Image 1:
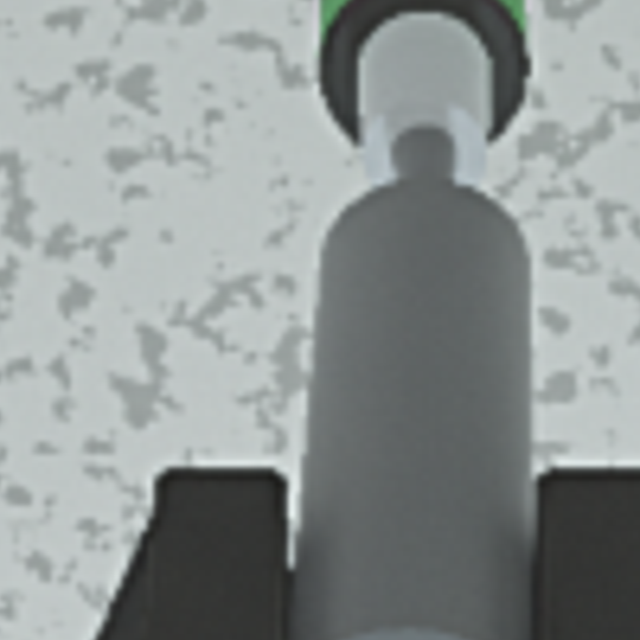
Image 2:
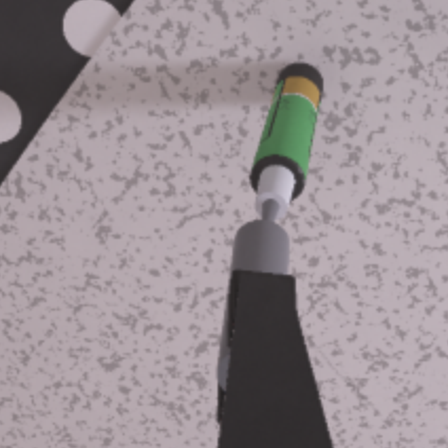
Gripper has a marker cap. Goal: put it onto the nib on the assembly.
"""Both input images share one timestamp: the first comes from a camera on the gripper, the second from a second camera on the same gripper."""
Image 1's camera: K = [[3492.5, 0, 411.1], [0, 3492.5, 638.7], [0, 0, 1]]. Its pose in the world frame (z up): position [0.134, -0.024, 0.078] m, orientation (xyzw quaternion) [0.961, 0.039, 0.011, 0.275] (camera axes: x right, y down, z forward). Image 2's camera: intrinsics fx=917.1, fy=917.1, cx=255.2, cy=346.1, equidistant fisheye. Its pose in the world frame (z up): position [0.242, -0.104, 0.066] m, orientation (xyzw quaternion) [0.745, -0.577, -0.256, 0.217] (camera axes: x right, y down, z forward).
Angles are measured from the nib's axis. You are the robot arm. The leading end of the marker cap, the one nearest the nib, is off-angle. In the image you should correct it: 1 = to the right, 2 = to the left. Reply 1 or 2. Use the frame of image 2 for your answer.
1
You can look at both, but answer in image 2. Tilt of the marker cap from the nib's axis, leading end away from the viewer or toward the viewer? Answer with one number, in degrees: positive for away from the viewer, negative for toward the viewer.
-1
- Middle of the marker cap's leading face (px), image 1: (425, 268)
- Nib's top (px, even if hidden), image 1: (424, 216)
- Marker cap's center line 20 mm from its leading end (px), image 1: (417, 477)
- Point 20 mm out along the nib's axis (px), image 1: (426, 386)
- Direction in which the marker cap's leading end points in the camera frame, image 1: [0.02, -0.59, 0.80]
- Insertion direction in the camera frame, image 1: [0.00, -0.53, 0.85]
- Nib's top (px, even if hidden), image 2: (266, 225)
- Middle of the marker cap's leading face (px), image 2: (262, 242)
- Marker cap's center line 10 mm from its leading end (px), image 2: (259, 270)
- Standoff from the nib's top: 7 mm
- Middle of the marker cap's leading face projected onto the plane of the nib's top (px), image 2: (266, 225)
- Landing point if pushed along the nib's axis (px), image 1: (424, 215)
